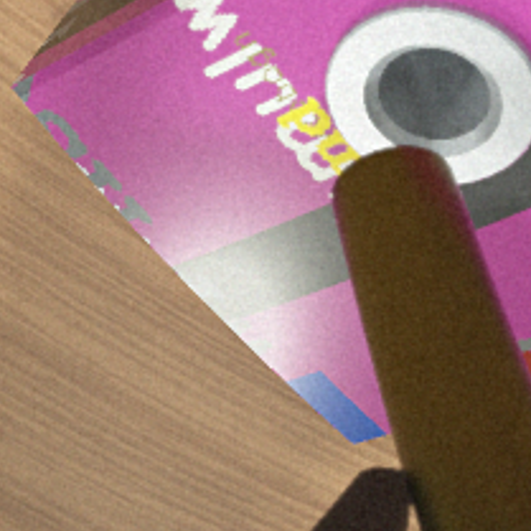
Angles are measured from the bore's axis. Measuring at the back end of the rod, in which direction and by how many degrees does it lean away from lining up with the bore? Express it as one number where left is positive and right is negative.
-21°

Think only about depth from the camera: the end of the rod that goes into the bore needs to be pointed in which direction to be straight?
Away from the camera

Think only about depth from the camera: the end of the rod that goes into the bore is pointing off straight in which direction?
Toward the camera

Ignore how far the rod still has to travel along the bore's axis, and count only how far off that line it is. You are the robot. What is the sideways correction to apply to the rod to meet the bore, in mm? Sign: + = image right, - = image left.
+1.9 mm

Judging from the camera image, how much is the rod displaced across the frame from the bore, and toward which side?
1.9 mm toward the left

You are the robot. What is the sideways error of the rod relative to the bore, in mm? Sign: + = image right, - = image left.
-1.9 mm
